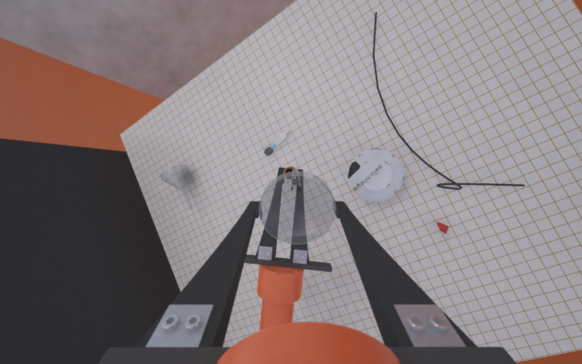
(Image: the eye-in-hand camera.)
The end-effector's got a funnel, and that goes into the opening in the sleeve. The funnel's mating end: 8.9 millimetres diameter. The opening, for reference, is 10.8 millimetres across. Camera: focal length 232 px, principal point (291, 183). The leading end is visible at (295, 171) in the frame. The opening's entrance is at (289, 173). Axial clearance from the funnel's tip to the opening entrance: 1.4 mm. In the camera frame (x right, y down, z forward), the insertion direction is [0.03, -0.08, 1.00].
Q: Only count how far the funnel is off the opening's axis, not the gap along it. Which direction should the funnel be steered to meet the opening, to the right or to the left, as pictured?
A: It should be steered to the left.
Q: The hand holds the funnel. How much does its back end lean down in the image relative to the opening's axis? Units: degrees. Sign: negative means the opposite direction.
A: 17
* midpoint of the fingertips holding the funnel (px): (296, 203)
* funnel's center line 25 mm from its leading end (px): (295, 180)
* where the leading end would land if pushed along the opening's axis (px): (295, 171)
